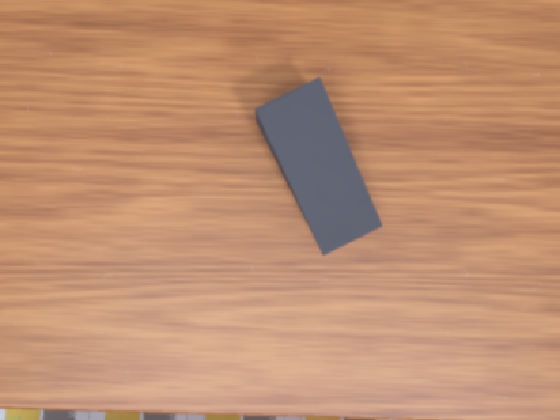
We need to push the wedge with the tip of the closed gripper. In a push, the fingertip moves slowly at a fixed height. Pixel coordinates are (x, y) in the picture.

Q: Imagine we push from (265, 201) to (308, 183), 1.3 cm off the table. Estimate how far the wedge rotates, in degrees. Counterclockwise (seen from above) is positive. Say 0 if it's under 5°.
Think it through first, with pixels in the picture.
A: In the picture, it goes mostly right.
The center of mass is at (310, 151).
The push's line passes below the center of mass.
Pushing right, below the center of mass, turns it counterclockwise.
Answer: 21
